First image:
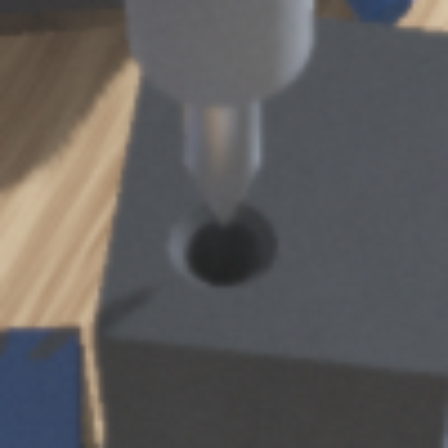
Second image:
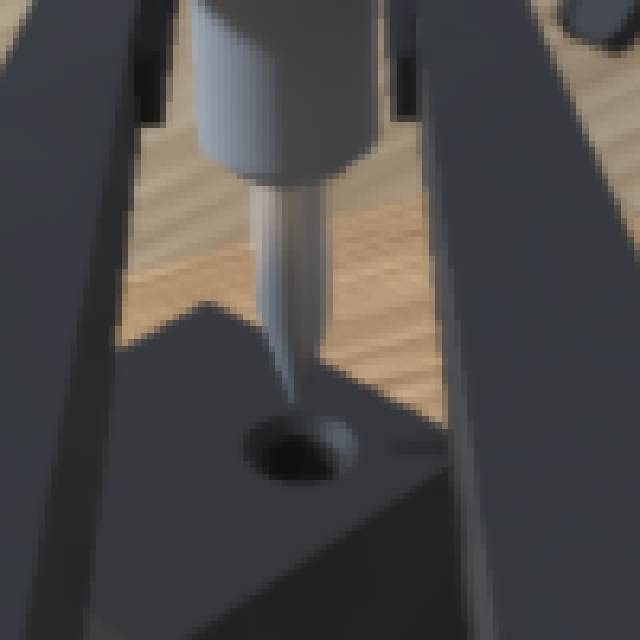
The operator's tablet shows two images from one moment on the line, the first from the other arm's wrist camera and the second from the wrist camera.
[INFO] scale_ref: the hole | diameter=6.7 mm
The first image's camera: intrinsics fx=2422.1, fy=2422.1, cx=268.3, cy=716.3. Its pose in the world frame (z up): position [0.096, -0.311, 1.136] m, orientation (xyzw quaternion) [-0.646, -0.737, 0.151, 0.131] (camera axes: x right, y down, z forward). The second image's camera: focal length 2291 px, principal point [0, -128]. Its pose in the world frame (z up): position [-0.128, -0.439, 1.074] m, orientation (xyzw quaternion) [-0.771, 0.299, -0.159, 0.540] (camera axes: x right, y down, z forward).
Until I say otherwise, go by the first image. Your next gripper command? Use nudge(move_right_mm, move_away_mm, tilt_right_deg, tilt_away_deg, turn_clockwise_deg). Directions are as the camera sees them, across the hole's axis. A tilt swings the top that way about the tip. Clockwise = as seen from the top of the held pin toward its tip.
nudge(-0.2, 0.3, 0, 0, 0)
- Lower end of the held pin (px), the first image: [224, 221]
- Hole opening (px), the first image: [223, 245]
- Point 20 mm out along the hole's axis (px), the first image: [218, 97]
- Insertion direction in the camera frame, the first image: [0.00, 0.39, 0.92]
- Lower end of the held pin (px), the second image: [298, 403]
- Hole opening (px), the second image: [299, 447]
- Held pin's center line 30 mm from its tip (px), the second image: [285, 62]
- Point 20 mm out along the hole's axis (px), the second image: [292, 229]
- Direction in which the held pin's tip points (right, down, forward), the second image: [0.08, 0.93, 0.36]
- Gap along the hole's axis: 3.9 mm
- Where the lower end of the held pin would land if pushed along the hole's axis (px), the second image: [300, 445]
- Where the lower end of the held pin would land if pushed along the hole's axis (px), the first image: [225, 248]
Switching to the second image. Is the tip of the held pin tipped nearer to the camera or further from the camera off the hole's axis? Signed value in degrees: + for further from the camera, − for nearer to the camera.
0
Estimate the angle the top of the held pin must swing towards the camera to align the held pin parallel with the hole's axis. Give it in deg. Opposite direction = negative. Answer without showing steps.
0
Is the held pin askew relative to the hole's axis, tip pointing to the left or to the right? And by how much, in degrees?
0°
